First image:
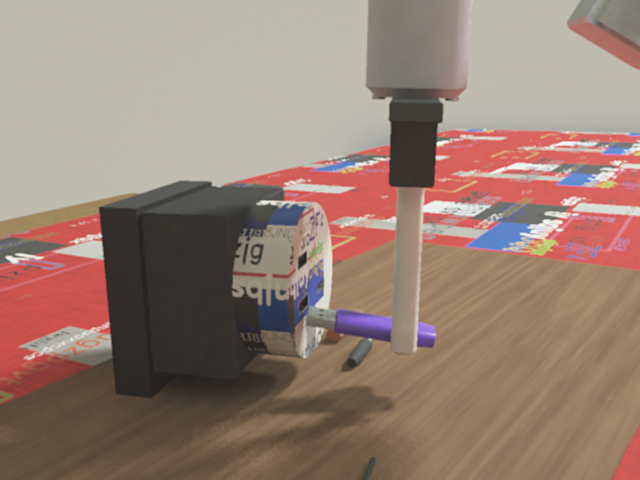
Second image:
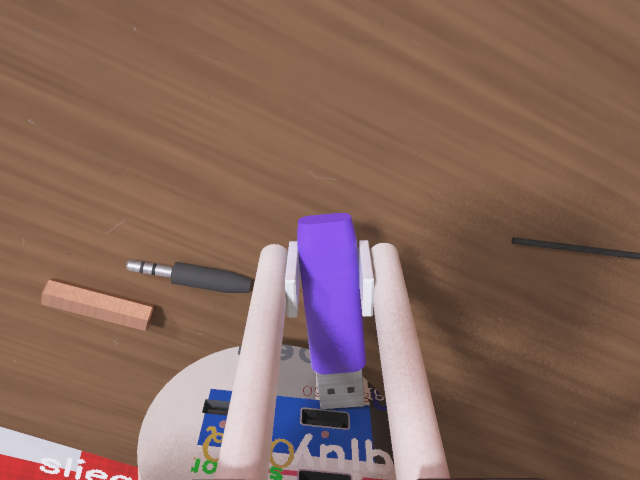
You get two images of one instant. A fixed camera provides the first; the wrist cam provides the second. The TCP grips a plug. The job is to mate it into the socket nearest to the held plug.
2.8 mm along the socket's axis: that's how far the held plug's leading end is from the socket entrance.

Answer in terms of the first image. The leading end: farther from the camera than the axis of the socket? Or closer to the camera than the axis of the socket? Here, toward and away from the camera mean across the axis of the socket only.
closer
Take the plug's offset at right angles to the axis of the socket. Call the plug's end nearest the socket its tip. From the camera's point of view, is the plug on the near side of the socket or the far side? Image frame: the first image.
The near side.
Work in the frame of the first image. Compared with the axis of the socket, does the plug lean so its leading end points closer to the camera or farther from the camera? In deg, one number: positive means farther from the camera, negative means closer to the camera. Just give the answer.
-16
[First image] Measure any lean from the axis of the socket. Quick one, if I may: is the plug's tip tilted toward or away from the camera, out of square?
Toward
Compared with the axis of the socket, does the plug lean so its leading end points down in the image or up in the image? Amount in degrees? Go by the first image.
5 degrees up
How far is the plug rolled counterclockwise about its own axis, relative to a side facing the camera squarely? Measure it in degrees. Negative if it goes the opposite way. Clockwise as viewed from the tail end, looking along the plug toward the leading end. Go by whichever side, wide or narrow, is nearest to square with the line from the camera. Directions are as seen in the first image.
21
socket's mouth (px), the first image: (303, 303)
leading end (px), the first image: (307, 315)
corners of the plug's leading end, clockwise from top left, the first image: (308, 305), (307, 315), (305, 325), (306, 315)
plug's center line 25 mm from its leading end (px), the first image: (366, 325)
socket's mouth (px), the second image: (325, 418)
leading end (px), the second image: (342, 403)
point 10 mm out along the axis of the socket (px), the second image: (330, 392)
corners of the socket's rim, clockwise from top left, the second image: (302, 408), (348, 413), (348, 428), (301, 423)
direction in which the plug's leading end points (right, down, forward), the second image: [0.09, 0.93, 0.35]
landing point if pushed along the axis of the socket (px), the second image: (340, 409)
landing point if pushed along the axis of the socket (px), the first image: (300, 315)
